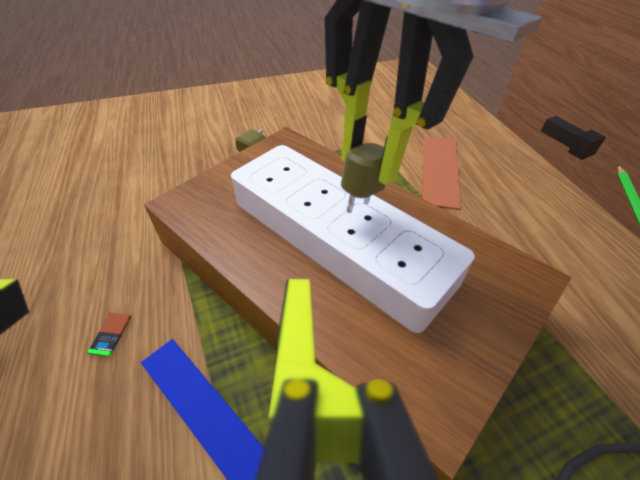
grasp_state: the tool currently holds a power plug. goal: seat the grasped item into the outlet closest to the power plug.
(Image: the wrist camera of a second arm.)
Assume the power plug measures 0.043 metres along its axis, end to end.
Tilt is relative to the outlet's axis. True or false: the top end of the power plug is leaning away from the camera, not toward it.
True

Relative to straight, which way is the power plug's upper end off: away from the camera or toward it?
Its upper end is off away from the camera.

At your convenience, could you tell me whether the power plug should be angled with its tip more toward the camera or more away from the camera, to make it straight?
Away

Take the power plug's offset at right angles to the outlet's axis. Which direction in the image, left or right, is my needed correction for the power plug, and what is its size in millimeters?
Right, 3 mm

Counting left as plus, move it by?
-3 mm

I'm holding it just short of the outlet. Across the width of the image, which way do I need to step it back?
To the right.

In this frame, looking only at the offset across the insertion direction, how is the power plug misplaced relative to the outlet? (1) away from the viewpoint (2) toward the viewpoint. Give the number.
1

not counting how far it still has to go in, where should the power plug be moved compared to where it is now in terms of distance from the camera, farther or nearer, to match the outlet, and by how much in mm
nearer, 5 mm

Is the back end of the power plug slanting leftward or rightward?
It slants rightward.
